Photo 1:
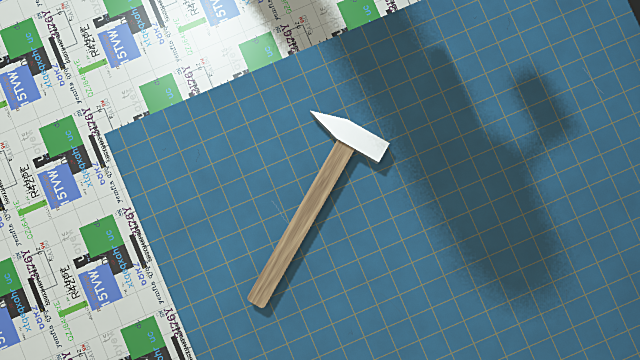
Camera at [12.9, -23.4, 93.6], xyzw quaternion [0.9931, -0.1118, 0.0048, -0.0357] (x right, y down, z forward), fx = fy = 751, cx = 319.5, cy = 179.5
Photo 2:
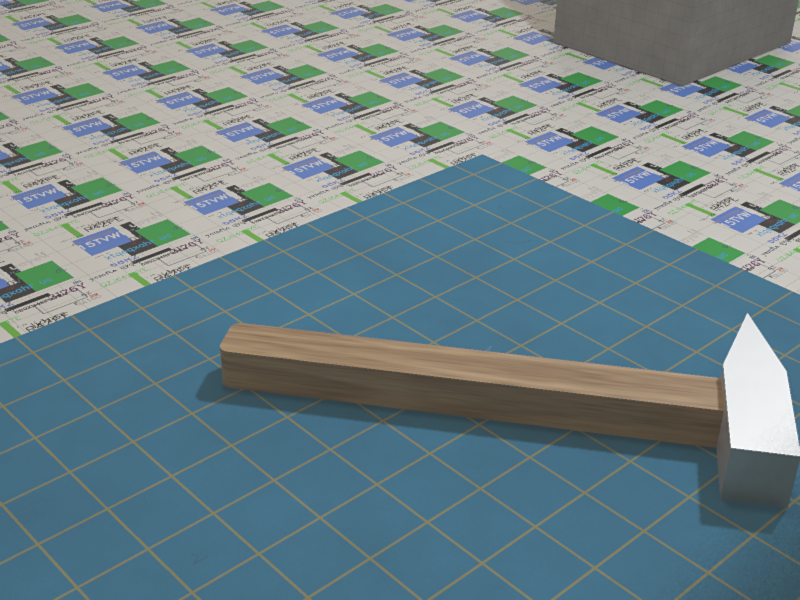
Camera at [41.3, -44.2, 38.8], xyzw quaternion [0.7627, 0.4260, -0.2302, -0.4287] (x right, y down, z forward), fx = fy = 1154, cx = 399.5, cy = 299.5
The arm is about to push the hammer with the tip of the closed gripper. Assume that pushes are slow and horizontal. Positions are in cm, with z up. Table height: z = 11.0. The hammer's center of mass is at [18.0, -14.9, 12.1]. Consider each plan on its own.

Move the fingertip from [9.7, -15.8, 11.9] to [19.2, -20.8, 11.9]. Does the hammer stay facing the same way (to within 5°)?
No.

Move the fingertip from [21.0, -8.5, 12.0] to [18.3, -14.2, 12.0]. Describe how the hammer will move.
It slides along with almost no turn.

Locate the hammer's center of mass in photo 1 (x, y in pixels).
[347, 147]
